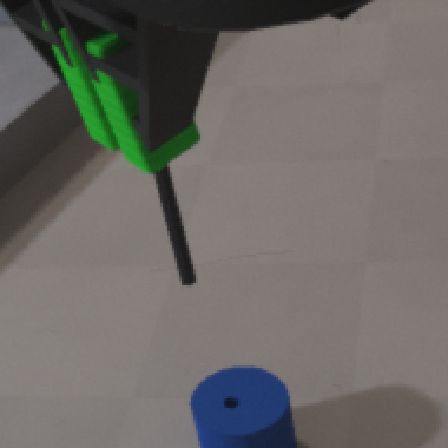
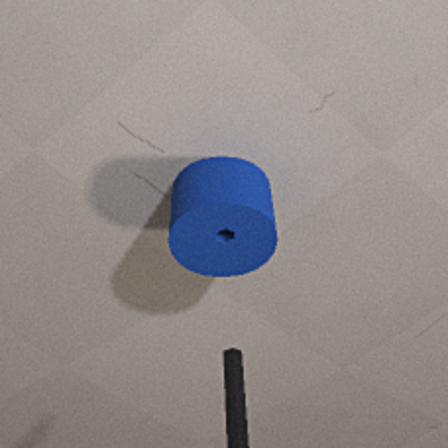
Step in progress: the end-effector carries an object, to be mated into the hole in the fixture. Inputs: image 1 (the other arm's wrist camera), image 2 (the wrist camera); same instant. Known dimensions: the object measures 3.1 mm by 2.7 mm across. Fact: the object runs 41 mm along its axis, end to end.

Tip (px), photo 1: (189, 281)
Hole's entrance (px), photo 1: (231, 402)
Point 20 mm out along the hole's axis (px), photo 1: (216, 324)
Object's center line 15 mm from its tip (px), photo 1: (171, 212)
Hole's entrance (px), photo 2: (225, 235)
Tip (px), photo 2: (232, 353)
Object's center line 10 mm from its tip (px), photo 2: (235, 403)
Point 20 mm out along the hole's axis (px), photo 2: (228, 312)
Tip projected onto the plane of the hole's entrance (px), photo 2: (226, 221)
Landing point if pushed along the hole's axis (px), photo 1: (216, 411)
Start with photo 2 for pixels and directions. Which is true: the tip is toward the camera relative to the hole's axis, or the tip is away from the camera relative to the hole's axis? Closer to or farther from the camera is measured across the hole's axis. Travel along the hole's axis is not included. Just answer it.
Toward
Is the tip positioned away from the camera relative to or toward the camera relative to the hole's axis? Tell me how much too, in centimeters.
0.4 cm toward
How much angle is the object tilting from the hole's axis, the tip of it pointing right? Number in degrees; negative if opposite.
-1
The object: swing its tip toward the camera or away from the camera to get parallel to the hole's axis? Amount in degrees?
2 degrees toward
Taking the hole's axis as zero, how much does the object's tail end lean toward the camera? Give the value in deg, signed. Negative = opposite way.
2
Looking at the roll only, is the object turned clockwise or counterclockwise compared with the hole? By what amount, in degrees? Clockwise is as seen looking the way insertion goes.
Hard to tell from this view: probably between 14 degrees clockwise and 25 degrees counterclockwise. I'd look again from closer, or from another side.
